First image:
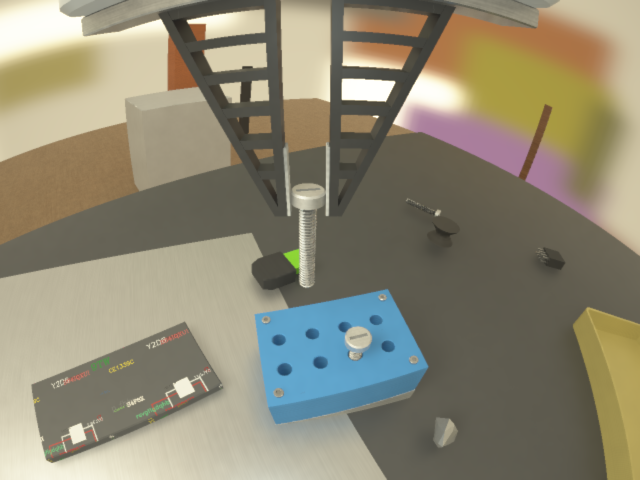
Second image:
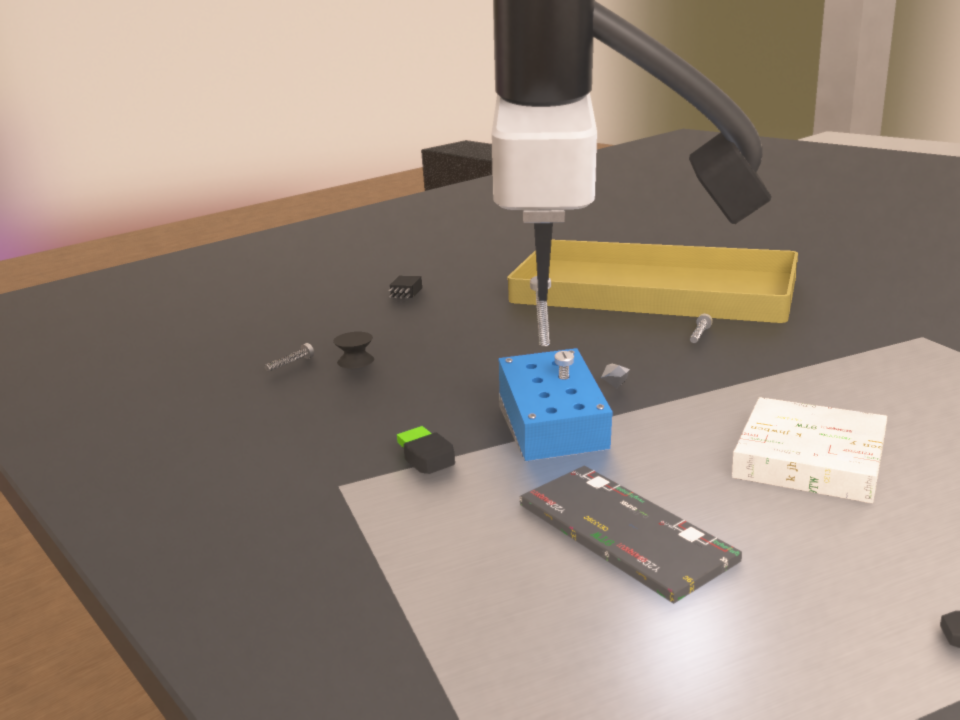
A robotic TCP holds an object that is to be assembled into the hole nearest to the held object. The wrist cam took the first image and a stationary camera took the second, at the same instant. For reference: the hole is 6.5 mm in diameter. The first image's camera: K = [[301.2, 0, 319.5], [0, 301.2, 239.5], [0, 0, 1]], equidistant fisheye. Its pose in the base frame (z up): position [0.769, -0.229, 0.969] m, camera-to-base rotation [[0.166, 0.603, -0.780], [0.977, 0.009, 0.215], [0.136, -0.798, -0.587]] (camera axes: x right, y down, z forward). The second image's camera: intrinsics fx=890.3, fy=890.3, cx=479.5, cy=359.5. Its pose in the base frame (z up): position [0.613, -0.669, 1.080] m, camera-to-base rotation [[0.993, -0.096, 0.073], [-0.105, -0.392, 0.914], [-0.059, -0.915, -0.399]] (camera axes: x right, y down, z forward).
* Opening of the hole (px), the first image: (312, 333)
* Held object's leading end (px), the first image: (306, 282)
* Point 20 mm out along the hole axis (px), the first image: (311, 307)
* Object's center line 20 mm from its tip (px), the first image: (307, 241)
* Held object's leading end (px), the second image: (544, 343)
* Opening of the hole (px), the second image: (544, 394)
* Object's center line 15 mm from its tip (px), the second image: (542, 320)
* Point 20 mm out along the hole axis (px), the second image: (544, 365)
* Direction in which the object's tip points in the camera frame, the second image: [0.09, 0.87, 0.49]
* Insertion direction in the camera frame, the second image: [0.03, 0.85, 0.52]
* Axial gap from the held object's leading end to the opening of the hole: 35.5 mm
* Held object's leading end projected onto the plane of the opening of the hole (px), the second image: (544, 396)
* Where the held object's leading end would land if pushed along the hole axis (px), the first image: (309, 333)
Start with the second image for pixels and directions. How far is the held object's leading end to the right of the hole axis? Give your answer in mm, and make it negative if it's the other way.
0.0
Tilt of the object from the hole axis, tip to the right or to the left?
Right
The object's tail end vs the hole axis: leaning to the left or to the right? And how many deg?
4° left
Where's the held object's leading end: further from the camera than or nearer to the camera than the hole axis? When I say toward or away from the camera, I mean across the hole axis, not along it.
Nearer
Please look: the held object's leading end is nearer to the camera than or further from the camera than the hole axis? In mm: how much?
1.6 mm nearer
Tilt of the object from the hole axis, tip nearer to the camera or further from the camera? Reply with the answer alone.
Nearer
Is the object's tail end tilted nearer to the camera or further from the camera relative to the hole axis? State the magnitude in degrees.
2° further
